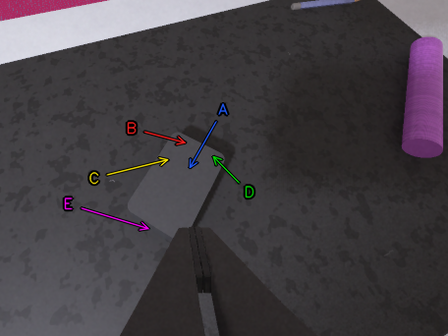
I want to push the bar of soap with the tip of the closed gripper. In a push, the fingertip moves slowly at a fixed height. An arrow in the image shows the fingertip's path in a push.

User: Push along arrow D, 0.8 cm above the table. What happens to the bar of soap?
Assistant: It slides, and turns counterclockwise by about 20° (seen from above).
